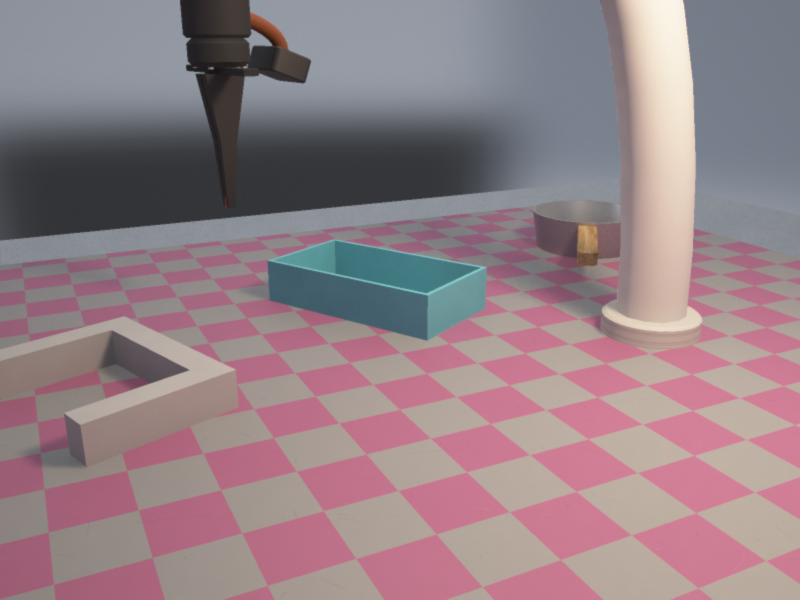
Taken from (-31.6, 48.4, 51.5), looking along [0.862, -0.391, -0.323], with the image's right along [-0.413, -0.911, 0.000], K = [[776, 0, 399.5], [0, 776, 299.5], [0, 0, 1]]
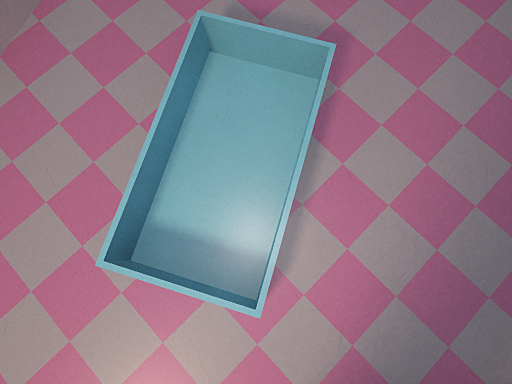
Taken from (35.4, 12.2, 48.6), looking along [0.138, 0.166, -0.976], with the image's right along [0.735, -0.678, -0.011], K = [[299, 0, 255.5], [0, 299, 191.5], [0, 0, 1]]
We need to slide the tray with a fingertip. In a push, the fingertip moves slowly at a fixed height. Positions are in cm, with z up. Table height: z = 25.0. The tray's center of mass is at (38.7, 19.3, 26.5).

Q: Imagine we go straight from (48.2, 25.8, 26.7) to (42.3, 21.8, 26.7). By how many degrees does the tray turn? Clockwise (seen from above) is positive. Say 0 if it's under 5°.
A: 0
